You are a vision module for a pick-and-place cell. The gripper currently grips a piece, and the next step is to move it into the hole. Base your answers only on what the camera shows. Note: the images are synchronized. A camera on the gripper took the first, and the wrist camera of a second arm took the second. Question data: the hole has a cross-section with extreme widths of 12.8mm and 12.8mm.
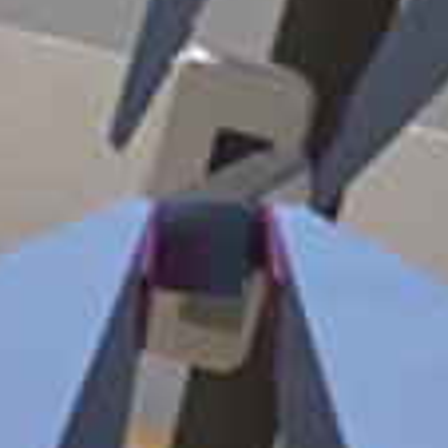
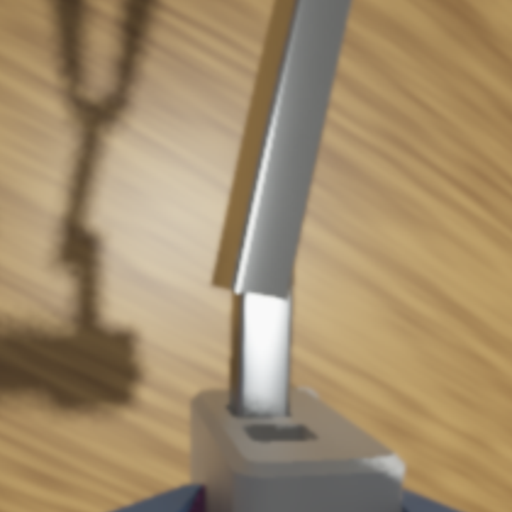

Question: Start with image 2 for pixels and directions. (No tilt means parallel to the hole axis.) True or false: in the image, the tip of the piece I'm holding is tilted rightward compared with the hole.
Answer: False
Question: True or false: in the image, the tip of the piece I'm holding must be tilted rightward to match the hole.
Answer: True
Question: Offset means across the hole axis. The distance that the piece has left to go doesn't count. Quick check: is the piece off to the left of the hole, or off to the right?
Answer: It's off to the left.
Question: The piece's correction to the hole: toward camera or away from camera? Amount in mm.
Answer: Away from camera, 2.6 mm.
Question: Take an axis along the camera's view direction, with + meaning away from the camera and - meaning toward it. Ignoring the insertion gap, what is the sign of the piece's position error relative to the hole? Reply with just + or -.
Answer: -
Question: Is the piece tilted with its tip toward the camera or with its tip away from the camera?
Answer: It's tilted 3° with its tip toward the camera.
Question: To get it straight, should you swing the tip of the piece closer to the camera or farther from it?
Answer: farther
